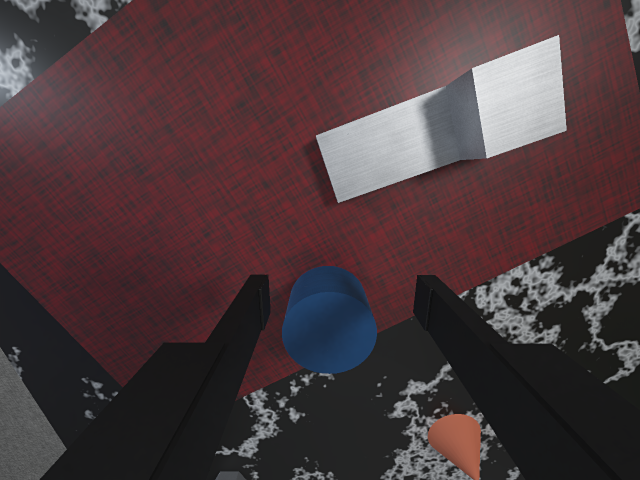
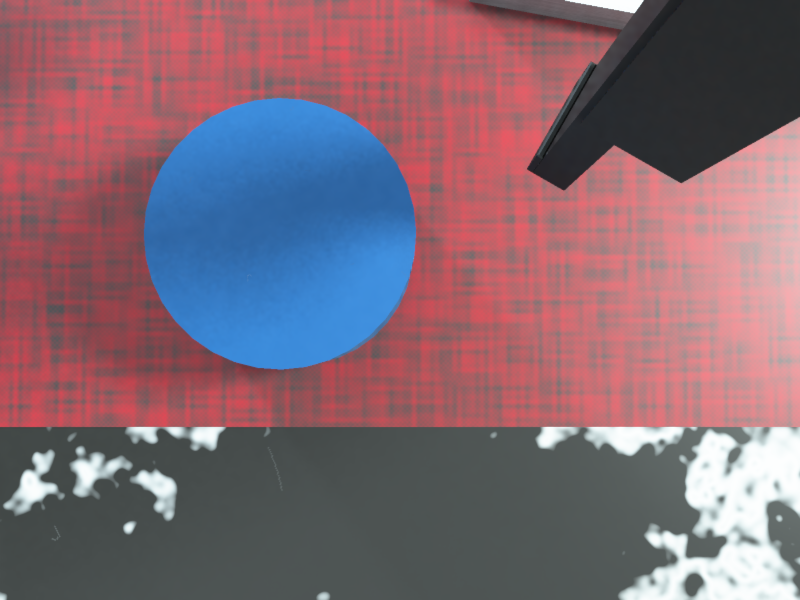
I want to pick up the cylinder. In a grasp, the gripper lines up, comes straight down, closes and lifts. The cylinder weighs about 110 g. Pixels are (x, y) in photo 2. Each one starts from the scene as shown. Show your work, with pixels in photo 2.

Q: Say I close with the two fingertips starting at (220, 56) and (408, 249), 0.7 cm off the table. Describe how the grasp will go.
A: Way in: a finger hits the cylinder at (380, 265).
Answer: A finger hits the cylinder on the way in.

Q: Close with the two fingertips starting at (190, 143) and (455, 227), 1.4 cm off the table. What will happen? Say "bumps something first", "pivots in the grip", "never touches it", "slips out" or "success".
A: Way in: clear.
The fingers overlap it by 2.8 cm from their tips.
Width at the pads: 5.7 cm
Once gripped, the pads press on it about 15° from head-on.
Weight: about 110 g
Center of mass: (290, 242), 1.6 cm horizontally from the middle of where it's gripped
The pads can hold that.
Answer: success
